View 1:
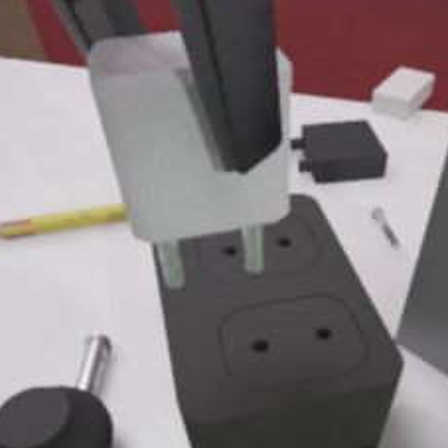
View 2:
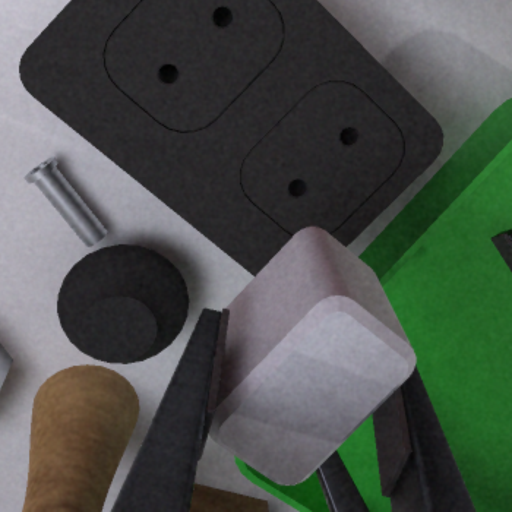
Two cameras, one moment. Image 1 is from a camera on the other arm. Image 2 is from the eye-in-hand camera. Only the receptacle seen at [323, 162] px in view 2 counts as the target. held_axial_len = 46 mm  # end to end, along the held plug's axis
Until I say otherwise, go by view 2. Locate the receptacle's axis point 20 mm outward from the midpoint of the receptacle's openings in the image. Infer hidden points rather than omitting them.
(338, 191)

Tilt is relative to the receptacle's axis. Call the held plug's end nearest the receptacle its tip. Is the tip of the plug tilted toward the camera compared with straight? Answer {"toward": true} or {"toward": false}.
{"toward": false}

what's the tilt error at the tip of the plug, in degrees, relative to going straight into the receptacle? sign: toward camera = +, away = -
-2°

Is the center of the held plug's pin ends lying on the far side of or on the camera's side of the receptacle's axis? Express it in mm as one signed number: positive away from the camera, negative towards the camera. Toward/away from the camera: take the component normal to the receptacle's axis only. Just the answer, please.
8.1

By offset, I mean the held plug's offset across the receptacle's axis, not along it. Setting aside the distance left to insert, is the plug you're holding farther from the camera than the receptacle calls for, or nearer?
Farther

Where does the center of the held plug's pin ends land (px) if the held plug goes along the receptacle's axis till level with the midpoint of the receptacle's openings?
(270, 213)

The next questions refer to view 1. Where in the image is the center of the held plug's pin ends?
(215, 275)

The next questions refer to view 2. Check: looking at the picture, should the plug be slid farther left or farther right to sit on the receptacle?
Farther right

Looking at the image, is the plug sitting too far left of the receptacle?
Yes

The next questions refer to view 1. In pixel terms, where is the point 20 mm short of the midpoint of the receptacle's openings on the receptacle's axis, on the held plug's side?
(293, 286)

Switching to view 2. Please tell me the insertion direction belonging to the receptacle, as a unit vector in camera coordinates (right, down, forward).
[-0.13, -0.27, 0.96]

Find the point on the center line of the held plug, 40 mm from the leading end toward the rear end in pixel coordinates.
(308, 375)

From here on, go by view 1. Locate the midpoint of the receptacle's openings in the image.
(292, 338)

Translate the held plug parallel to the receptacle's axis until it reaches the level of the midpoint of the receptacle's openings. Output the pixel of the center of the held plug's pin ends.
(226, 350)

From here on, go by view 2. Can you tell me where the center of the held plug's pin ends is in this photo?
(283, 264)

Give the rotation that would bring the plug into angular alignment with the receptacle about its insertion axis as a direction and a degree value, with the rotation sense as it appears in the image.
clockwise 2 deg

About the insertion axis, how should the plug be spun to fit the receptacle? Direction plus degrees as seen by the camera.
CW 2°

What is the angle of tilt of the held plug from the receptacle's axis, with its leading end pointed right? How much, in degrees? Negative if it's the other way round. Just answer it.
0

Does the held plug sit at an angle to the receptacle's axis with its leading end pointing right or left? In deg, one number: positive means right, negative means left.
0

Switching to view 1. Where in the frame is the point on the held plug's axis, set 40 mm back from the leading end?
(191, 90)

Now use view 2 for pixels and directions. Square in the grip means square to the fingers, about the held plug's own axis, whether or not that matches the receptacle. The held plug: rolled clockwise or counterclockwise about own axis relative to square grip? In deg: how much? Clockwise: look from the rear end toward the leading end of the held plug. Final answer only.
clockwise, 28°
